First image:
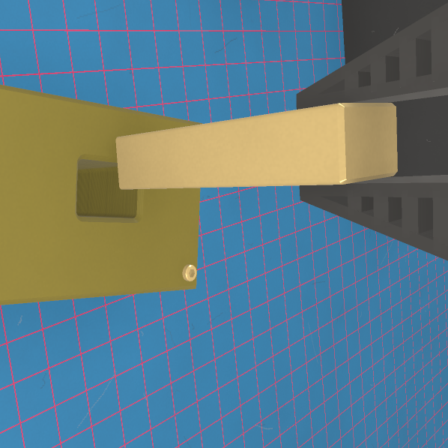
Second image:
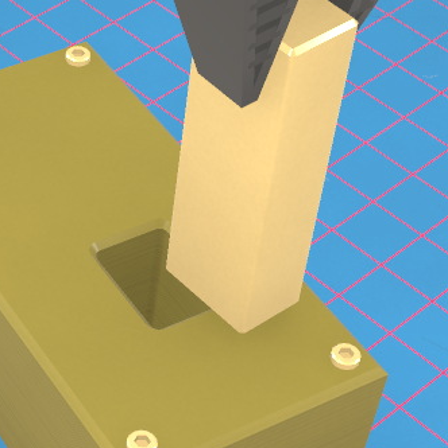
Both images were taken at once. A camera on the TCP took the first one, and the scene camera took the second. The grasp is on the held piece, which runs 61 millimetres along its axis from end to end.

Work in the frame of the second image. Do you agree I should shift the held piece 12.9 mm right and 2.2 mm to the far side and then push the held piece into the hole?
Not yet. That move goes the wrong way. Roll the held piece 8 degrees clockwise, as seen from its tail end. Shift the held piece 12.9 mm left and 2.2 mm to the far side. Then push it straight in.
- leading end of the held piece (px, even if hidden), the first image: [143, 161]
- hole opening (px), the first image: [111, 189]
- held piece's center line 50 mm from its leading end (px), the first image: [314, 146]
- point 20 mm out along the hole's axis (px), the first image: [165, 188]
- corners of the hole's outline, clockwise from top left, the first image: [81, 158], [141, 164], [139, 218], [78, 216]
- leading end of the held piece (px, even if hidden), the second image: [231, 286]
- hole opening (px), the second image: [159, 272]
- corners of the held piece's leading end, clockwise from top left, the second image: [169, 270], [221, 241], [294, 302], [241, 333]
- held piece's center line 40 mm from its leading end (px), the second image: [260, 111]
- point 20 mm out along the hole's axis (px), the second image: [171, 192]
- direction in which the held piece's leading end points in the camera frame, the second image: [-0.01, 0.68, 0.73]
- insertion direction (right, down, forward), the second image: [-0.03, 0.66, 0.75]
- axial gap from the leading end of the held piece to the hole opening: 1.7 mm
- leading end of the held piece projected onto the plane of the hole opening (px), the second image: [230, 292]
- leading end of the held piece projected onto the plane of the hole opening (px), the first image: [139, 161]
